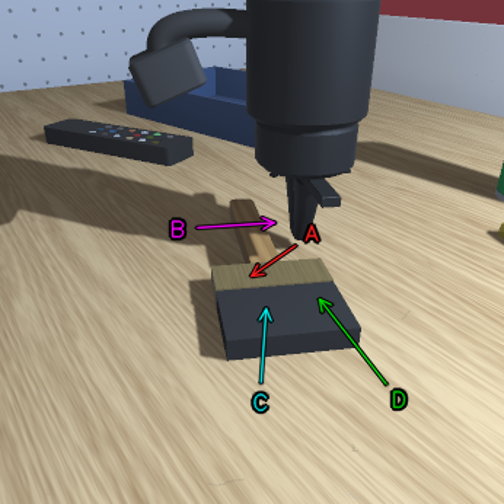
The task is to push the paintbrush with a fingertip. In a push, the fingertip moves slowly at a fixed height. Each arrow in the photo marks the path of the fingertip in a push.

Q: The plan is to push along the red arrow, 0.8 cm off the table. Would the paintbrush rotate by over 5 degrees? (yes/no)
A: yes
